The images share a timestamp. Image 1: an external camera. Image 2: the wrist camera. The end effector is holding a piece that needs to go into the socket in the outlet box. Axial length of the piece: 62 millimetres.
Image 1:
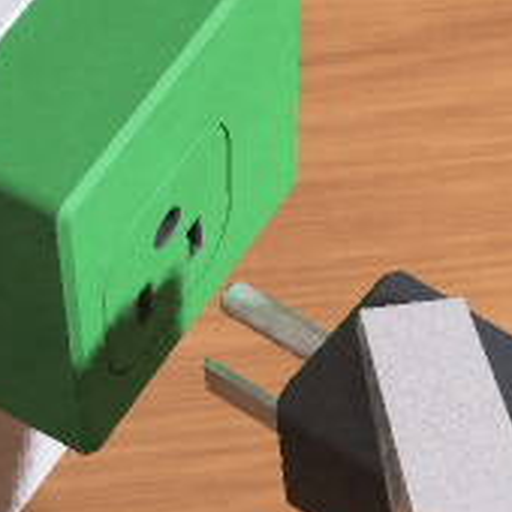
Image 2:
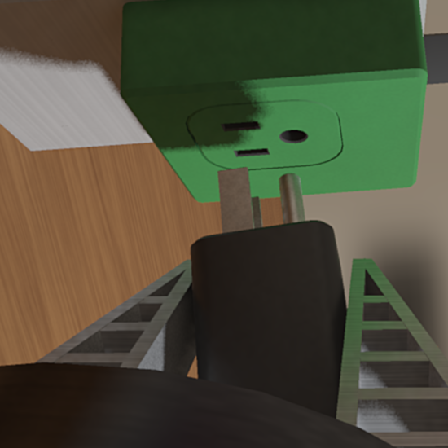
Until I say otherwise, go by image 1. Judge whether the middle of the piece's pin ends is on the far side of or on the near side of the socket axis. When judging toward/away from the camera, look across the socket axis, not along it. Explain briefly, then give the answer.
Image 1: tip at [232, 319], socket at [168, 251]
Image 2: tip at [262, 181], socket at [268, 138]
Let g be the gap along the axis, d the offset away from image 1's camera, and s the offset downward in image 1
s ≈ 4.2 mm
In image 1 it looks 11.8 mm out along the axis: 0.95 g + 0.31 d = 11.8
In image 2 it looks -1.6 mm across the axis (right is positive): -0.81 d - 0.59 s = -1.6
Solving: g = 12.8 mm, d = -1.1 mm
Answer: Near side
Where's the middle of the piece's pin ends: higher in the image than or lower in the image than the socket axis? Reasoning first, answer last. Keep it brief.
Tip at [232, 319], socket at [168, 251]
Gap along the axis ≈ 12.8 mm
Pushed straight in, it lands at [152, 277]
Its miss has a component of 31.0 px toward the bottom of the picture
Scale that way ≈ 7.32 px/mm
Offset = 31.0 / 7.32 = 4.2 mm
Answer: Lower
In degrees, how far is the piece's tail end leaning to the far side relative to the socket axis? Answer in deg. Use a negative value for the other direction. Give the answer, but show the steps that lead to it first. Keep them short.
Tip at [232, 319]
20 mm back along its center line: [350, 391]
If it were straight, that would be at [359, 386]
The difference has a component of 4.3 px to the near side
At about 1.77 px/mm, that's 4.3 / 1.77 = 2.4 mm
Its tail end leans asin(2.4 / 20) = 7° that way, so its tip points to the far side
Answer: -7
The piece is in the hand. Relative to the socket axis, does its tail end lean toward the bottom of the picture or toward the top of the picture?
Down
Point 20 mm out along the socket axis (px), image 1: [294, 316]
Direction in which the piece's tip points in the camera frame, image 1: [-0.81, -0.49, 0.32]
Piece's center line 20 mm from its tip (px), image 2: [271, 262]
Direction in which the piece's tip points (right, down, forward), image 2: [-0.16, -0.92, 0.36]
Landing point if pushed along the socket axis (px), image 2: [260, 129]
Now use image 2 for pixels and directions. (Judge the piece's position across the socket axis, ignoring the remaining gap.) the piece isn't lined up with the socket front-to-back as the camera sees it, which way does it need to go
back, away from the camera
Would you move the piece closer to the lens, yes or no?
No
